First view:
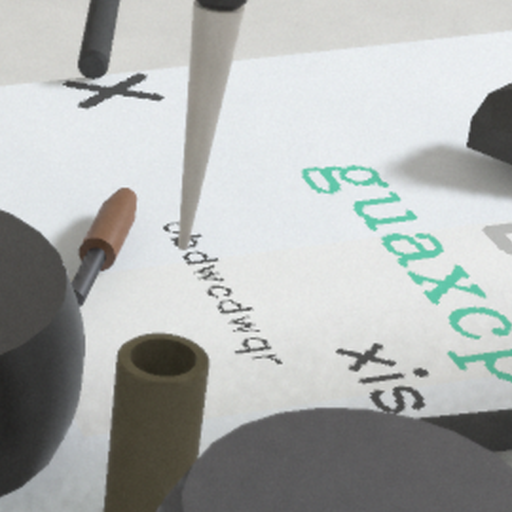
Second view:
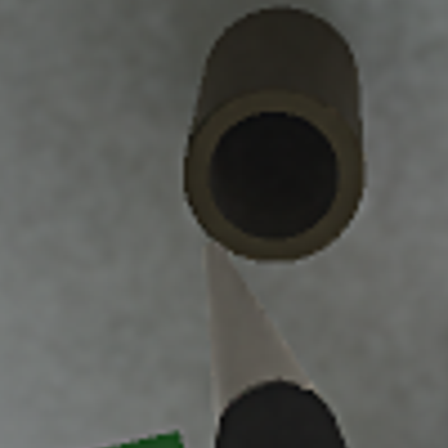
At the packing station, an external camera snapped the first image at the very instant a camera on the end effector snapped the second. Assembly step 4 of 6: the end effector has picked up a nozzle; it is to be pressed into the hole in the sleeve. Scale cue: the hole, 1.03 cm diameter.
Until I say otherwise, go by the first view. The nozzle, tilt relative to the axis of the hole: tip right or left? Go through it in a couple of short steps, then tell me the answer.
Tip at (182, 248)
30 mm back along its center line: (212, 46)
If it were straight, that would be at (203, 57)
The difference has a component of 8.8 px right
At about 7.37 px/mm, that's 8.8 / 7.37 = 1.2 mm
Its back end leans asin(1.2 / 30) = 2° that way, so its tip points left
Final answer: Left
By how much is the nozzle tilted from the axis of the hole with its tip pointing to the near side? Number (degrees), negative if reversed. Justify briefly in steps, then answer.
If it were straight, the nozzle would be seen about 59° from end-on
It's seen about 68° from end-on
Its back end leans 68 - 59 = 9° to the far side, so its tip points to the near side
Final answer: 9
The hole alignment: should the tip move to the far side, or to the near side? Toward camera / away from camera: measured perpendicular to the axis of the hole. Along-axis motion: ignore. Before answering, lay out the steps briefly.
The first view: tip at (182, 248), hole at (163, 357)
The second view: tip at (213, 251), hole at (273, 175)
Let g be the gap along the axis, d the offset away from the first view's camera, and s the offset to the right in the first view
s ≈ 1.2 mm
In the first view it looks 16.0 mm out along the axis: 0.83 g + 0.56 d = 16.0
In the second view it looks -3.8 mm across the axis (right is positive): 1.0 d - 0.08 s = -3.8
Solving: g = 21.8 mm, d = -3.7 mm
Final answer: Far side
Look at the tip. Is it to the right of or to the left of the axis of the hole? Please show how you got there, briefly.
Tip at (182, 248), hole at (163, 357)
Gap along the axis ≈ 21.8 mm
Pushed straight in, it lands at (169, 371)
Its miss has a component of 7.7 px right
Scale that way ≈ 6.56 px/mm
Offset = 7.7 / 6.56 = 1.2 mm
Final answer: Right
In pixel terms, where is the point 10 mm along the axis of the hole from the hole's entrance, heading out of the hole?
(169, 302)
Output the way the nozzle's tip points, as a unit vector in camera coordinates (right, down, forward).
[-0.08, 0.86, 0.51]
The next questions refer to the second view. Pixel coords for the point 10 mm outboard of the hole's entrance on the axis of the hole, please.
(271, 205)
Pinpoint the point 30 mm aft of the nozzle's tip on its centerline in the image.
(264, 401)
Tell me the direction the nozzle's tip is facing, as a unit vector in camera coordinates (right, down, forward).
[-0.14, -0.26, 0.96]
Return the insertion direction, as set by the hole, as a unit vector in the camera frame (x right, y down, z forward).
[0.00, -0.20, 0.98]
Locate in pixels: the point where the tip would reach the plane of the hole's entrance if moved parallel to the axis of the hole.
(224, 182)
